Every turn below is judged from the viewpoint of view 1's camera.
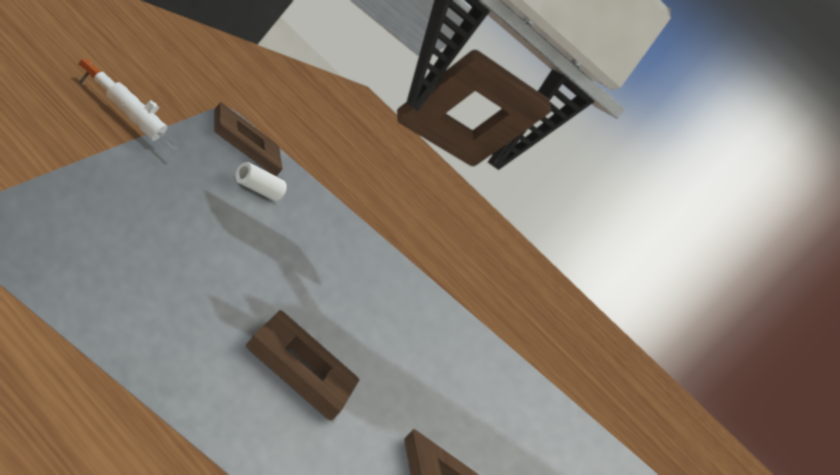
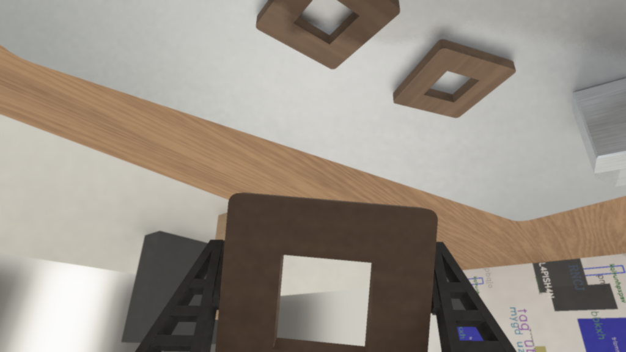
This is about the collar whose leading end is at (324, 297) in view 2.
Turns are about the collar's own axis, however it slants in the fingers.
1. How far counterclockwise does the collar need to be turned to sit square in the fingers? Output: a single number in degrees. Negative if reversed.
-5

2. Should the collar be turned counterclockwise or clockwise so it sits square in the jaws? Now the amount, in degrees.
Clockwise, 5°
